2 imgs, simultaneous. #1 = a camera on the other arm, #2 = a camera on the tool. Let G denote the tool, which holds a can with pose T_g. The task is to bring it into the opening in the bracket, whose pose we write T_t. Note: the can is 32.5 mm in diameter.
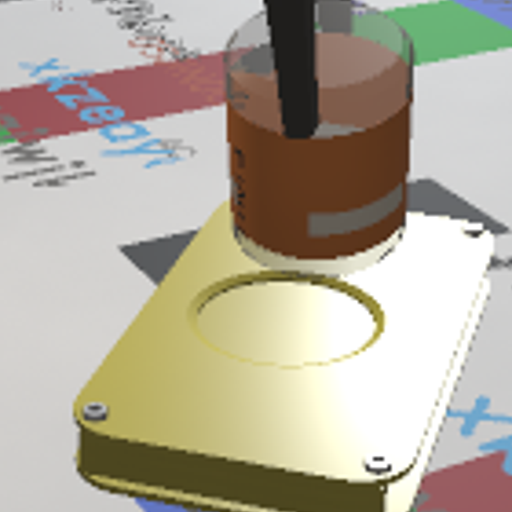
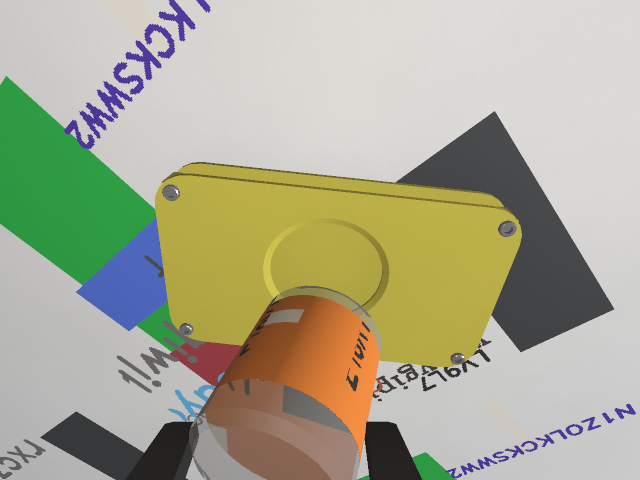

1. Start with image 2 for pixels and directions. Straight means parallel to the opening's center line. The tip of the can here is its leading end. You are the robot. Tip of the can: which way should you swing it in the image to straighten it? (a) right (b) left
b
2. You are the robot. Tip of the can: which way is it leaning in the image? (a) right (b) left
a
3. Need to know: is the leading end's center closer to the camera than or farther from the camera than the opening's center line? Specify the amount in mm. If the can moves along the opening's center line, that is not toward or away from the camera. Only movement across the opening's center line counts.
5.5 mm farther
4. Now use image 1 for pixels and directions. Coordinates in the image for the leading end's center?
x=318, y=230
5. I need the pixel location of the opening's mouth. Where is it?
x=285, y=316
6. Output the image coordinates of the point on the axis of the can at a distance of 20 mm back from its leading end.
x=318, y=141
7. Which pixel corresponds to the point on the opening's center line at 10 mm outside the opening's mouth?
x=287, y=270
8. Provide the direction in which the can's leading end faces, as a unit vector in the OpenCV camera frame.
[0.06, 0.69, 0.72]
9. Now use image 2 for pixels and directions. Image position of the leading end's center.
x=322, y=331
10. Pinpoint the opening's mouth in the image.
x=325, y=274
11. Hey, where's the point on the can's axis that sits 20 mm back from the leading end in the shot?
x=298, y=389
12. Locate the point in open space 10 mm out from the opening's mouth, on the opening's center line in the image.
x=324, y=294
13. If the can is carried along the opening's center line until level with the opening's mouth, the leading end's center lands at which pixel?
x=325, y=289
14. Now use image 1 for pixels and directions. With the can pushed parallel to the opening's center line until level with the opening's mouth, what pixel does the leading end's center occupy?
x=313, y=319
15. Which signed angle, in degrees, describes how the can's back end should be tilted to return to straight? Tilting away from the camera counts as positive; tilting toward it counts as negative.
+12°
